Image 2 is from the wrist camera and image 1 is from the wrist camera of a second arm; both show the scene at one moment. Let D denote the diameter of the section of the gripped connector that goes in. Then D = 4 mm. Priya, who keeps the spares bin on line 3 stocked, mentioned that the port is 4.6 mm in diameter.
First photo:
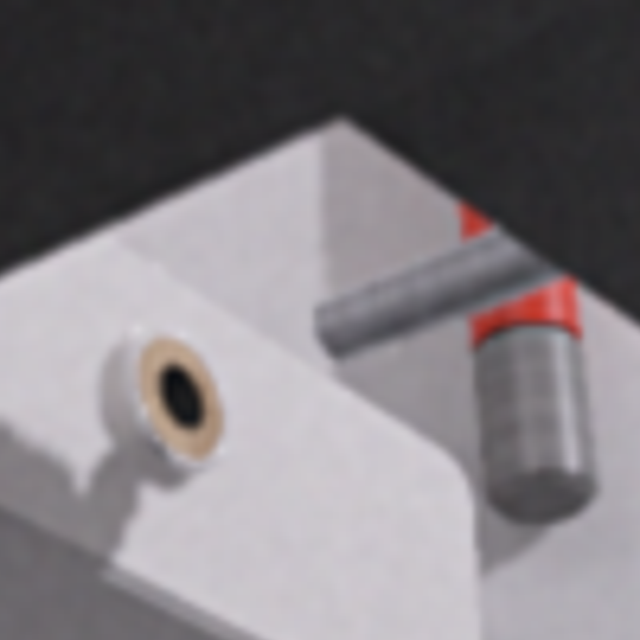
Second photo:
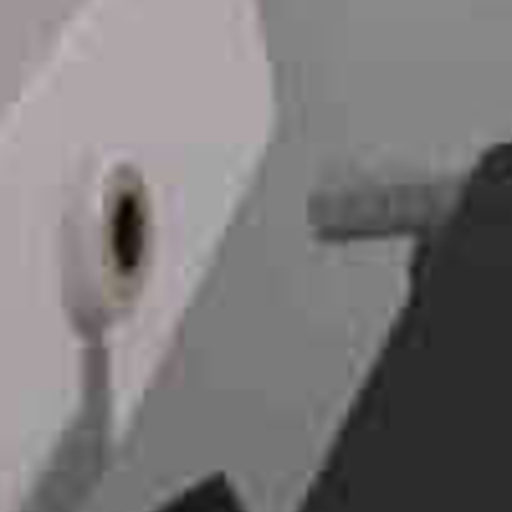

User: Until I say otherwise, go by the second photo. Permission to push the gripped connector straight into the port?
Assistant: Yes. It's lined up and straight, so slide it straight in.
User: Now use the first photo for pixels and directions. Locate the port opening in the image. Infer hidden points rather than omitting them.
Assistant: [181, 397]
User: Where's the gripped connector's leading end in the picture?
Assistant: [326, 335]
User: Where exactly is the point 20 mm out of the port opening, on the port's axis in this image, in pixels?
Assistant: [456, 281]
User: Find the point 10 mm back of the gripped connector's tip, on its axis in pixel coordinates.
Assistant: [471, 277]
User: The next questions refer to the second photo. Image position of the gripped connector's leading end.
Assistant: [313, 208]
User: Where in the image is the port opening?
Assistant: [126, 233]
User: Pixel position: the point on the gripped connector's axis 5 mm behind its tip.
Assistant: [399, 200]
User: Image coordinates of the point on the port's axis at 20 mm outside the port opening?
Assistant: [467, 190]
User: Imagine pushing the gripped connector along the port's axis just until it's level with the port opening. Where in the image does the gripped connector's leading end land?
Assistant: [126, 232]
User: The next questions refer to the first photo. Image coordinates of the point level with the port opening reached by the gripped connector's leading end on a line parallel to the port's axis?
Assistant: [181, 396]
